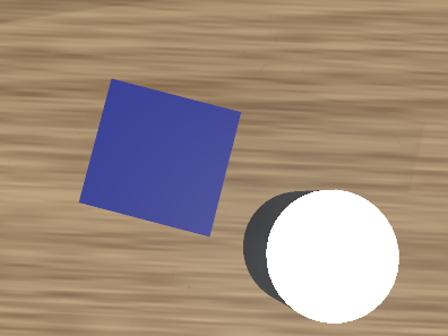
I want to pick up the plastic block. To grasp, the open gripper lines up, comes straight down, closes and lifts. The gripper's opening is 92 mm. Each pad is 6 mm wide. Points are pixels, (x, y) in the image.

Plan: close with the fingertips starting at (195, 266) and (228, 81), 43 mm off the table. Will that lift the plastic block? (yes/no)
yes
